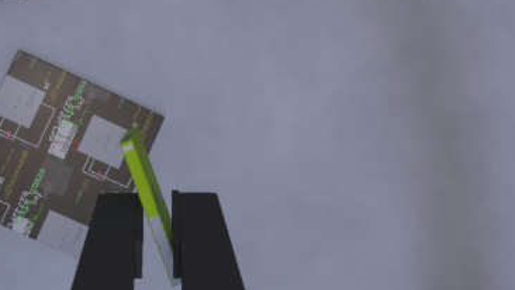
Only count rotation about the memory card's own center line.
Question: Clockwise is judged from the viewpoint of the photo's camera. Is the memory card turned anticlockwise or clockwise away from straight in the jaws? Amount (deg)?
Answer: Anticlockwise, 21°
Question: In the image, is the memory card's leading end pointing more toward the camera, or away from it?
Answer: Away
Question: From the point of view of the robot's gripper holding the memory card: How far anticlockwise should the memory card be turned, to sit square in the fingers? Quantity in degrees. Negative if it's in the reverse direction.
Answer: -21
